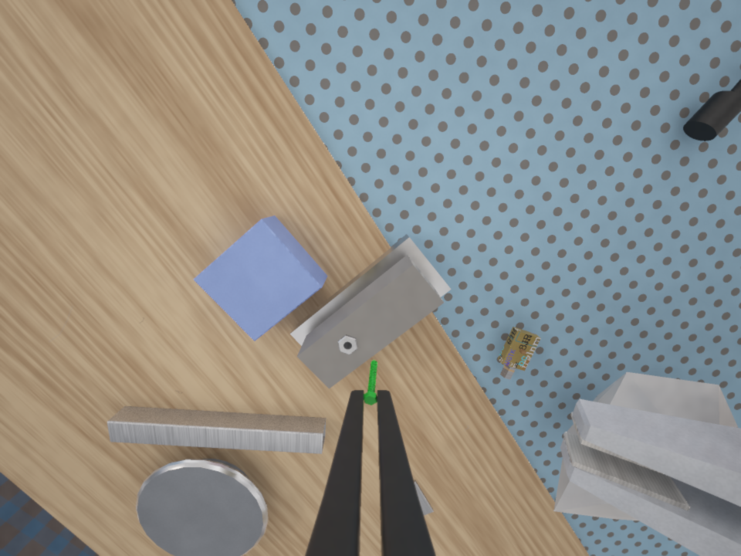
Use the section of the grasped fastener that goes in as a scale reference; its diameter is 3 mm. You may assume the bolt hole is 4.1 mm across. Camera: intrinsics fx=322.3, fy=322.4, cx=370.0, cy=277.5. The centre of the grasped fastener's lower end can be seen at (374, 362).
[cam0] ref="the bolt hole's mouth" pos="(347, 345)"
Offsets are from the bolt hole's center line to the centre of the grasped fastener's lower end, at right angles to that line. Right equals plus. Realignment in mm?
-12.5 mm
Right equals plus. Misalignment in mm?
12.5 mm
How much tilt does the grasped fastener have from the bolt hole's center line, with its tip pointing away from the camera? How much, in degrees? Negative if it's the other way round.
-9
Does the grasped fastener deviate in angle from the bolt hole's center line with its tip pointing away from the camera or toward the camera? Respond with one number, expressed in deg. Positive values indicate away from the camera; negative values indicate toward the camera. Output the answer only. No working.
-9
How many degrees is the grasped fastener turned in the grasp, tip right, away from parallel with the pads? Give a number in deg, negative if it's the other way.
5
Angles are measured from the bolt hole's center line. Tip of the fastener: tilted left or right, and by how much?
Right by 4°
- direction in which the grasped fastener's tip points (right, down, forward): [0.08, -0.41, 0.91]
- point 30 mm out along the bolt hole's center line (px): (342, 381)
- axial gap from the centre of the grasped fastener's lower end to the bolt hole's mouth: 14.8 mm
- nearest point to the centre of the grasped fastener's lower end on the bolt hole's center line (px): (345, 361)
